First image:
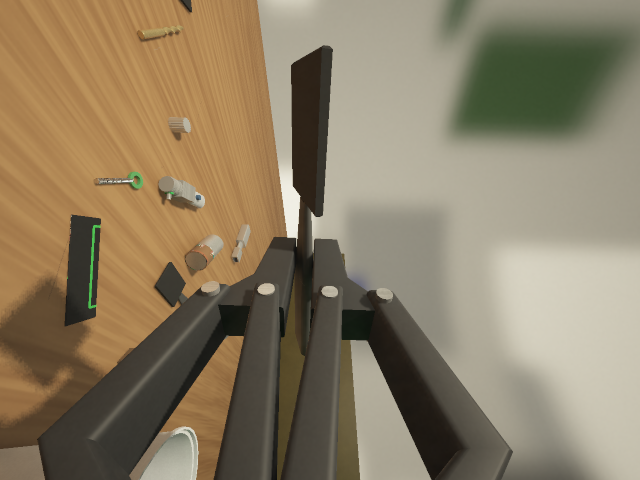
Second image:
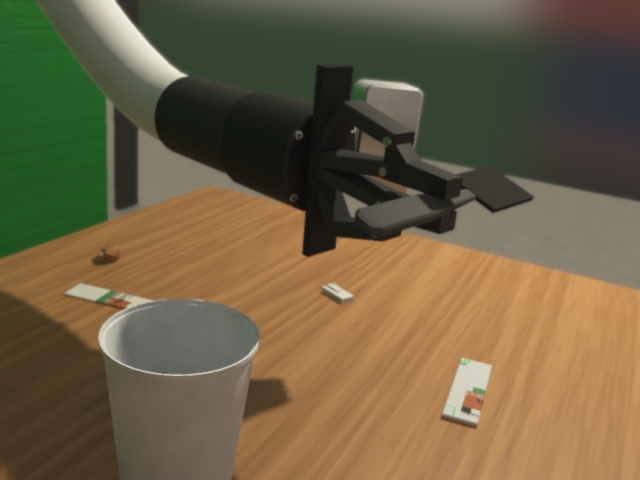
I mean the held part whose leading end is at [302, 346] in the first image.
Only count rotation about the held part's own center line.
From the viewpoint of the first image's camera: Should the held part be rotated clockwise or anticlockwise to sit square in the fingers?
clockwise
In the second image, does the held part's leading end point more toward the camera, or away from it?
toward
